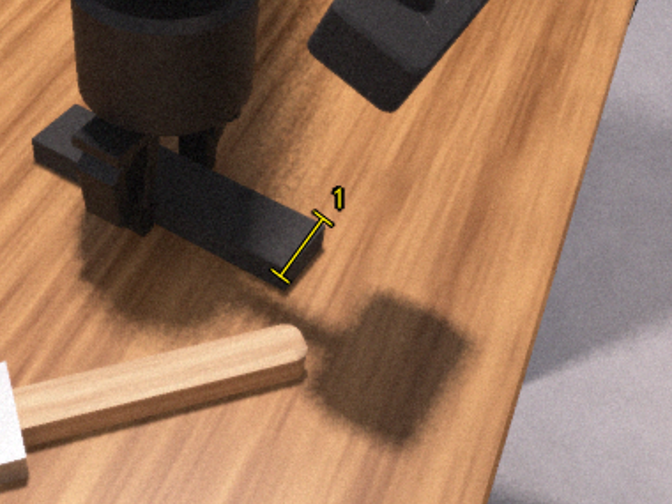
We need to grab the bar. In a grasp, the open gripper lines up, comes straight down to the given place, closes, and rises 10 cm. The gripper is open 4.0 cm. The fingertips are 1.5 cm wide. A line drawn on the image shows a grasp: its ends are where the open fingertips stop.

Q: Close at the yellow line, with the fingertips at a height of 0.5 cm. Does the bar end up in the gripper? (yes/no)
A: no
